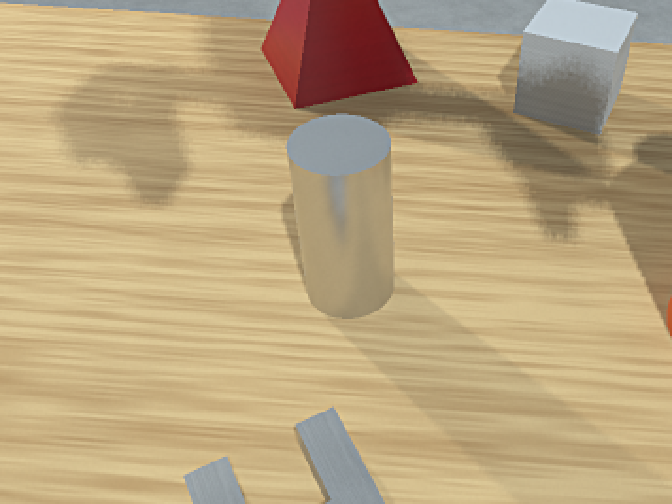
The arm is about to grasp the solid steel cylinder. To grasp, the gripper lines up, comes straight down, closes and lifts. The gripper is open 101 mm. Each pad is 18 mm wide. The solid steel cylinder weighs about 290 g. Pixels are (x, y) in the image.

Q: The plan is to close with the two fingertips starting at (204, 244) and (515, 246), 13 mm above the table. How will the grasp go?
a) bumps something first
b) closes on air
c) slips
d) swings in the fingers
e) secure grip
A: e
